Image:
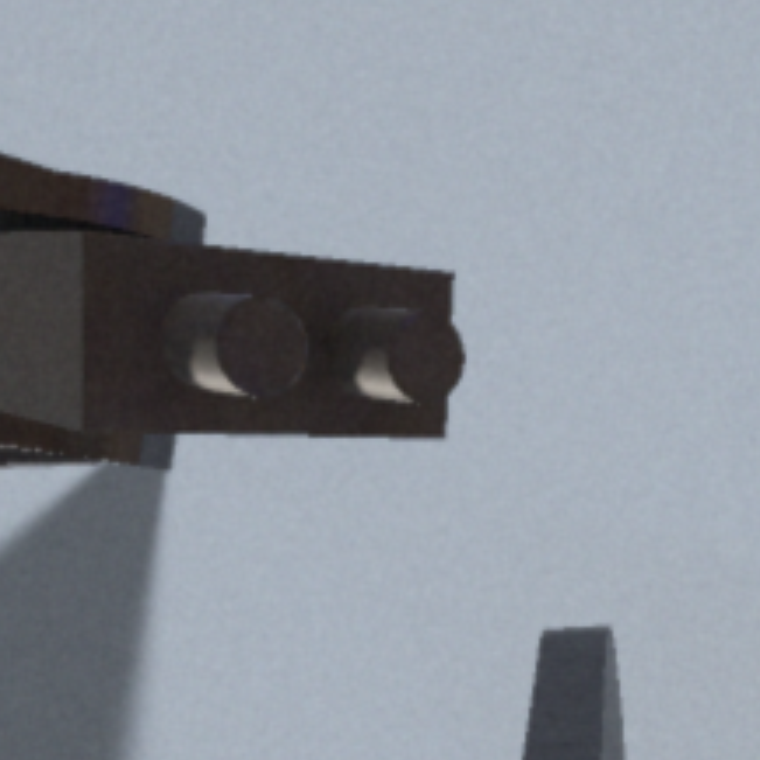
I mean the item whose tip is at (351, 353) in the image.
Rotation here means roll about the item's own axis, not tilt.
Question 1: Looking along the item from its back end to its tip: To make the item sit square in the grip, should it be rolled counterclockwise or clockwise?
counterclockwise
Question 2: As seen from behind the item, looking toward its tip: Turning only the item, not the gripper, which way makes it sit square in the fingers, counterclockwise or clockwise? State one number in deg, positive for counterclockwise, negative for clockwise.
8
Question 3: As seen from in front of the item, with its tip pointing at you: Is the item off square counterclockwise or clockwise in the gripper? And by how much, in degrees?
8 deg counterclockwise
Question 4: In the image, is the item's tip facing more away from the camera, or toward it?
toward
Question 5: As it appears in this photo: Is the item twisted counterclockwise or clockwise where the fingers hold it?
counterclockwise
